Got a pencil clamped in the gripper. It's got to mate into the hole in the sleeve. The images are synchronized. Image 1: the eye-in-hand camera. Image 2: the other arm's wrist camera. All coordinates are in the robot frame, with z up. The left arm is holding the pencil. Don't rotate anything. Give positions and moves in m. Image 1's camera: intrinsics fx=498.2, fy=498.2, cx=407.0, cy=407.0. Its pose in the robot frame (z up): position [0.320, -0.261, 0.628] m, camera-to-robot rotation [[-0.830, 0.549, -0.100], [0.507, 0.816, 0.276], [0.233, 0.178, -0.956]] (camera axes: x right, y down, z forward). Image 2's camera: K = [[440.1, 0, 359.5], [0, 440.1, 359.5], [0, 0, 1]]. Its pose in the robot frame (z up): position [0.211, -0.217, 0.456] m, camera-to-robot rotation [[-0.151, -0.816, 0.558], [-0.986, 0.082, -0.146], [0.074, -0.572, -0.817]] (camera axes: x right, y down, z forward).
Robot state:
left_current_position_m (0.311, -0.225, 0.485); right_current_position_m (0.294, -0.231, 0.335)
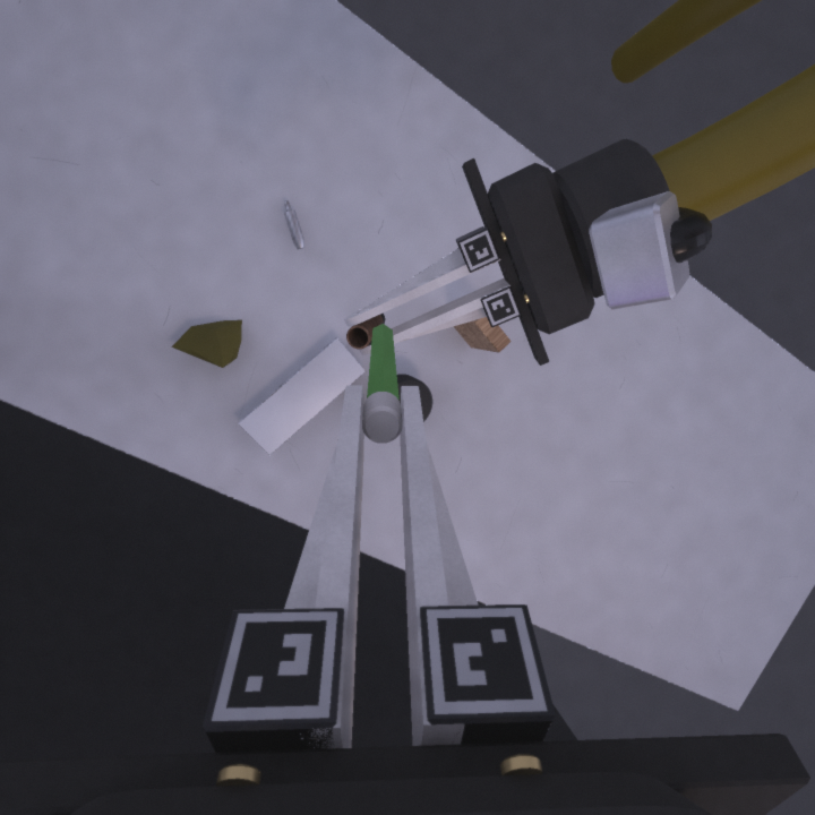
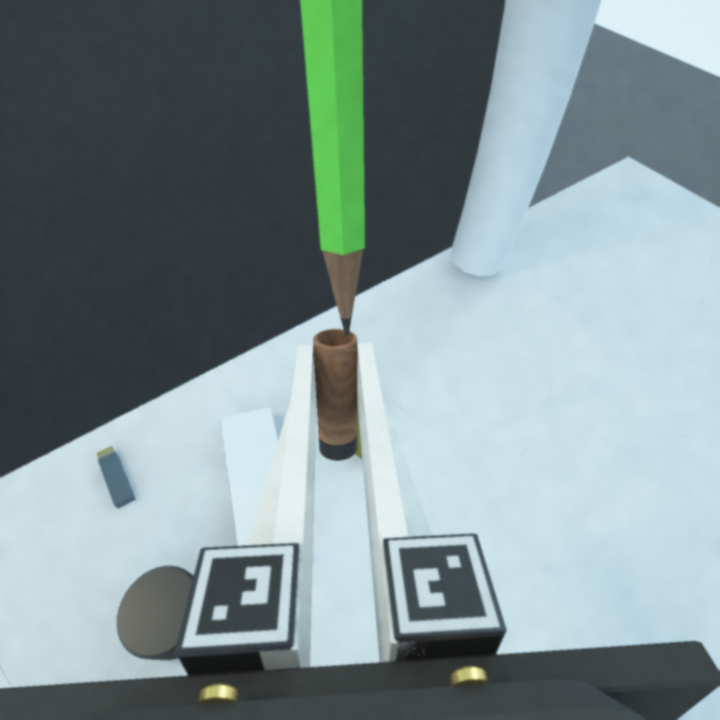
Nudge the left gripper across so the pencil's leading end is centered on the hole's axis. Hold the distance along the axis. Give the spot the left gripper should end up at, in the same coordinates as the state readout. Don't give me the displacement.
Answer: (0.328, -0.224, 0.477)

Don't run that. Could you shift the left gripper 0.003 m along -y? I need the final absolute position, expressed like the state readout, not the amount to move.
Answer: (0.311, -0.228, 0.485)
